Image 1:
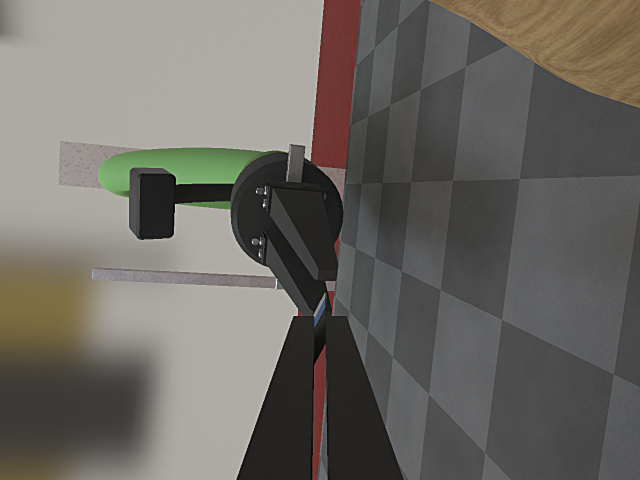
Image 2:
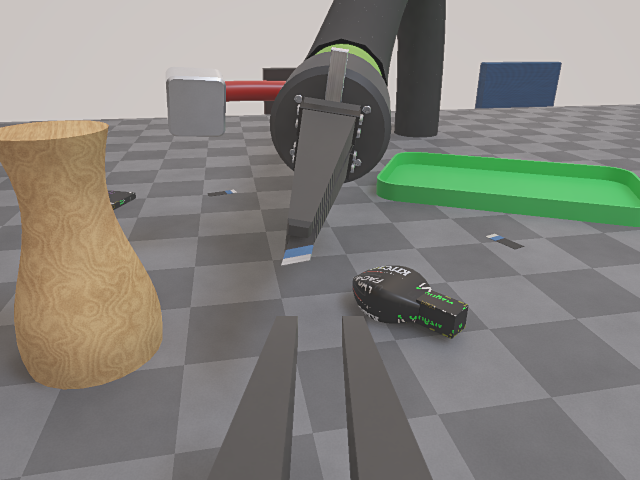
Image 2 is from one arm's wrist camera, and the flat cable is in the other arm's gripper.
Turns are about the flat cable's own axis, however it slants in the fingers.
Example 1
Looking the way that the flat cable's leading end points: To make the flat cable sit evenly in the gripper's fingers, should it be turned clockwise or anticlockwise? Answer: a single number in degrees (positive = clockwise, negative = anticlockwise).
-24
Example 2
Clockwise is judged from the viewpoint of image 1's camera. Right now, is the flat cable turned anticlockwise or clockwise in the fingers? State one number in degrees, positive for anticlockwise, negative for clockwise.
-24
